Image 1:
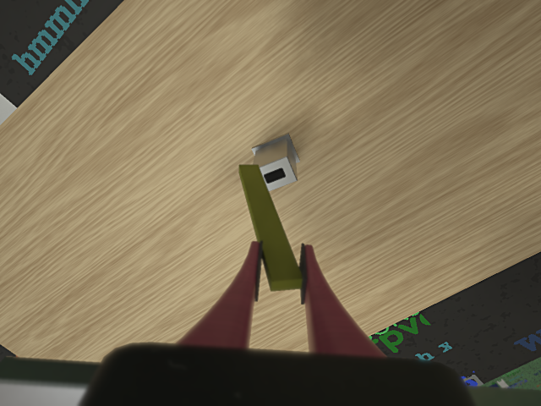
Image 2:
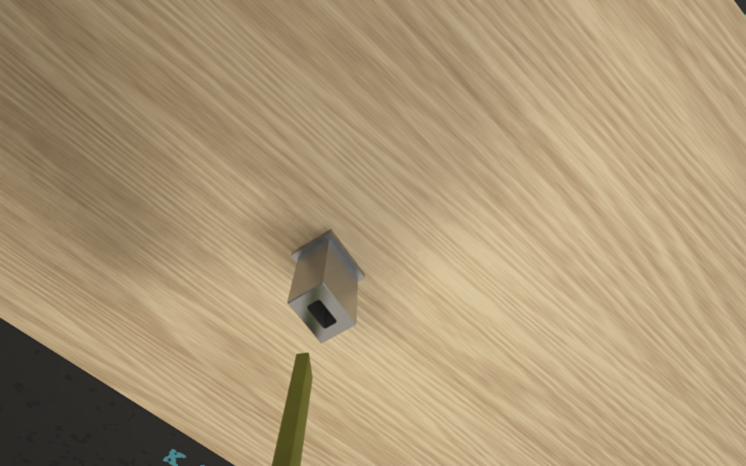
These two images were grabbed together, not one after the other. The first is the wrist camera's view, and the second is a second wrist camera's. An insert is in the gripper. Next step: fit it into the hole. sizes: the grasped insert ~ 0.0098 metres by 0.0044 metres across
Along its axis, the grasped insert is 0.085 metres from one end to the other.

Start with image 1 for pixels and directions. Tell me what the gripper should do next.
Swing the insert's rear end 13° to the left and 2° toward the viewer, pivoting on its leading end. Turn it 27° anticlockwise, as seen from its rear end. Shift the insert 13.8 mm to the right and 5.8 mm away from the viewer. Then slide it straight in.
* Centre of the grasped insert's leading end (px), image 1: x=248, y=168
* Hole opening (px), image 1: x=274, y=175
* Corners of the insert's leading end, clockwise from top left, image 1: x=238, y=164, x=258, y=164, x=257, y=172, x=238, y=172
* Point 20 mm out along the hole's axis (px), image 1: x=273, y=191
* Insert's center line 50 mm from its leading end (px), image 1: x=266, y=222
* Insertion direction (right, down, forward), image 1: [0.02, -0.44, 0.90]
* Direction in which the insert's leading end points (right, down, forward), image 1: [-0.20, -0.50, 0.84]
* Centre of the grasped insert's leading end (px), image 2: x=304, y=366
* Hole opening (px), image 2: x=321, y=314
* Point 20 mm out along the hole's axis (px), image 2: x=317, y=349
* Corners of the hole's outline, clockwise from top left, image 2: x=305, y=306, x=319, y=298, x=337, y=321, x=324, y=329
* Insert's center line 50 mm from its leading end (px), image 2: x=289, y=451
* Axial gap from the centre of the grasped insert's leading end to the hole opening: 10.4 mm
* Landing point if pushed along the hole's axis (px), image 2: x=307, y=347
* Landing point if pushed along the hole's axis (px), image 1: x=250, y=161
